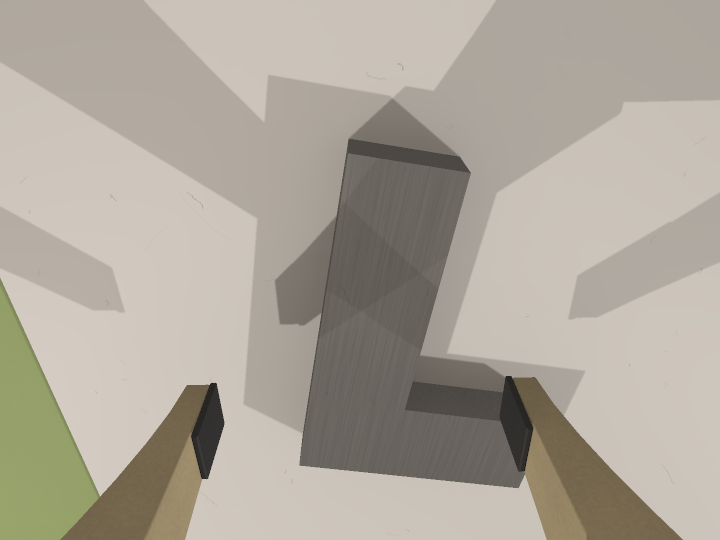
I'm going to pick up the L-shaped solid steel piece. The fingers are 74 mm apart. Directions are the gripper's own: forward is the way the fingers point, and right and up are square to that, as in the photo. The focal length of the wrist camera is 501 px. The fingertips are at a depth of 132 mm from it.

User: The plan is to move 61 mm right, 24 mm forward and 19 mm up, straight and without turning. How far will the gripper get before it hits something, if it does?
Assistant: About 27 mm

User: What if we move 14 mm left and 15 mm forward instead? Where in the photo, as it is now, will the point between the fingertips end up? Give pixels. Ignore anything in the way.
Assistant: (311, 364)

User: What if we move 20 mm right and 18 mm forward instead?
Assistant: (427, 354)

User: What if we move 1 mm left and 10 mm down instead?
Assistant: (357, 426)
